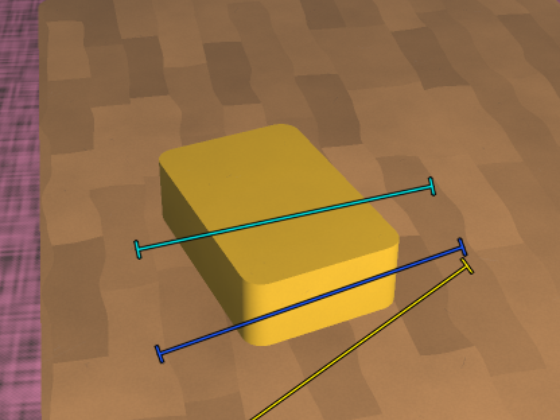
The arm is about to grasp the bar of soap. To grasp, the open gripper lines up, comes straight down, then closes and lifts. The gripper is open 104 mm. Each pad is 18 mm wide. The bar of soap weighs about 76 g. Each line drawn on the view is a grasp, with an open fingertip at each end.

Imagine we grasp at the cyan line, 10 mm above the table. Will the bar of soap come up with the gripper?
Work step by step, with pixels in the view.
Open fingertips: (137, 249) and (431, 186)
Way in: clear.
The fingers overlap it by 13 mm from their tips.
Width at the pads: 51 mm
Once gripped, the pads press on it head-on.
Weight: about 76 g
Center of mass: (272, 225), 4 mm horizontally from the middle of where it's gripped
The pads can hold that.
Answer: Yes.
